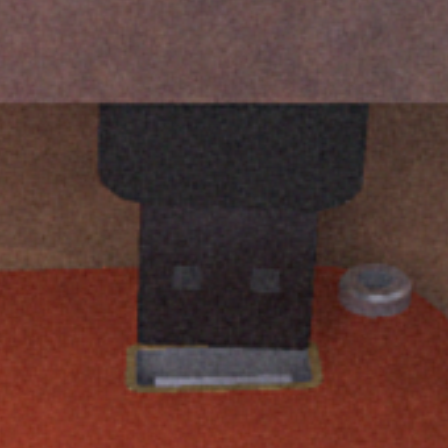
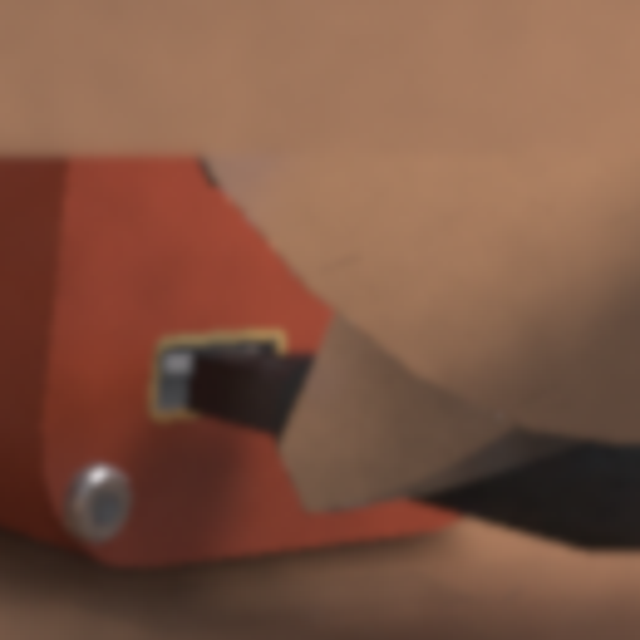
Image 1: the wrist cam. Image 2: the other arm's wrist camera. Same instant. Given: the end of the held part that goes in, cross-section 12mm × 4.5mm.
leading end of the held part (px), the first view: [223, 331]
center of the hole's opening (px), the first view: [223, 365]
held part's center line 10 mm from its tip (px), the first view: [229, 207]
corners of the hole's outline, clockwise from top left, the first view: [136, 349], [307, 345], [313, 382], [135, 387]
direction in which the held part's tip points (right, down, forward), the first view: [-0.04, 0.91, 0.42]
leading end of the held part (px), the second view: [245, 380]
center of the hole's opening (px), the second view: [217, 374]
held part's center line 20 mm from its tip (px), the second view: [438, 433]
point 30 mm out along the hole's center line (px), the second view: [521, 464]
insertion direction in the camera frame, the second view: [-0.66, -0.16, 0.74]
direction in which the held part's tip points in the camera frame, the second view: [-0.63, -0.13, 0.77]
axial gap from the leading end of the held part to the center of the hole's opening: 2.9 mm
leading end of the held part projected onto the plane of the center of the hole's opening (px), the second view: [218, 372]
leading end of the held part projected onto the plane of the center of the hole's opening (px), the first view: [223, 366]
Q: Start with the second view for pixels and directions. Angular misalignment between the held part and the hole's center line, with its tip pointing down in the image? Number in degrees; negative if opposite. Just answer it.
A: +1
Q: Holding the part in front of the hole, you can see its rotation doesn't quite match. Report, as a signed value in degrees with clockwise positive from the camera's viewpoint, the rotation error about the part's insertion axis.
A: +3 degrees
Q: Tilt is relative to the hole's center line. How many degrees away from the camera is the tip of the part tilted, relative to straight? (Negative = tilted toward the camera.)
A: 3°
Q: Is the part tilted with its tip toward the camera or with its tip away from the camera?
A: It's tilted 3° with its tip away from the camera.
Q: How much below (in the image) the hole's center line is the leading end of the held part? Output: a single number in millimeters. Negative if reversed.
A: -0.1
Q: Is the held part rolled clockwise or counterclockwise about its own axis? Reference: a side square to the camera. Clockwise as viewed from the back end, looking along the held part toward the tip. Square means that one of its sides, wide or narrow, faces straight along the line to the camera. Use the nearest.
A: counterclockwise
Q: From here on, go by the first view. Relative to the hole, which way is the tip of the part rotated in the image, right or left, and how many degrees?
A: Left, 2 degrees
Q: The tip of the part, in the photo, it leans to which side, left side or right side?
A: left
